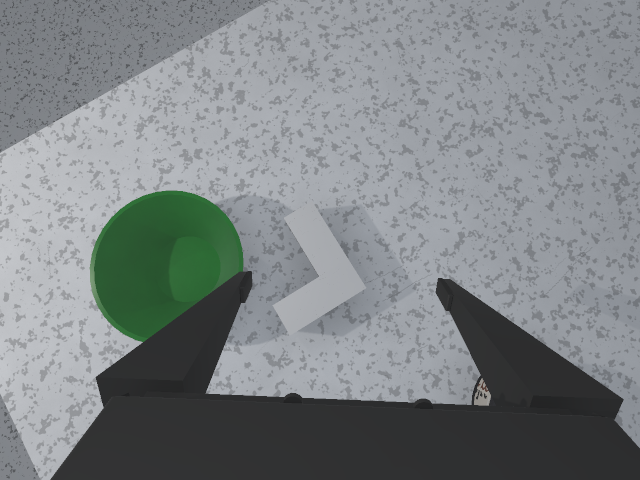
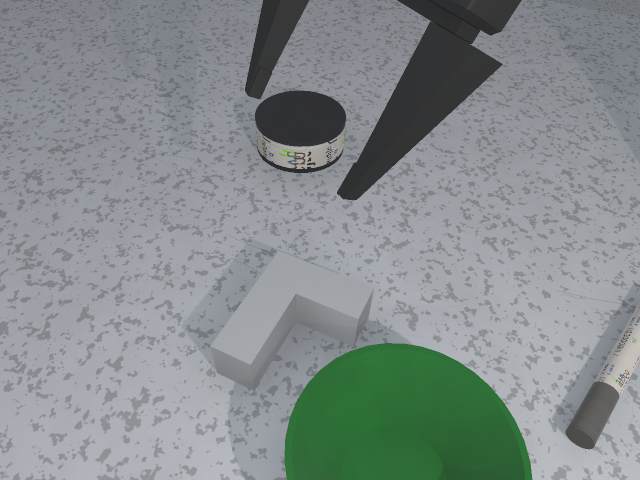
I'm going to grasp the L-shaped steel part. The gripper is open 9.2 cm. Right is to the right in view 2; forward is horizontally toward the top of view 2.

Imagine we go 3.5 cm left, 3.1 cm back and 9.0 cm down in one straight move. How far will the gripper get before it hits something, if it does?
All the way
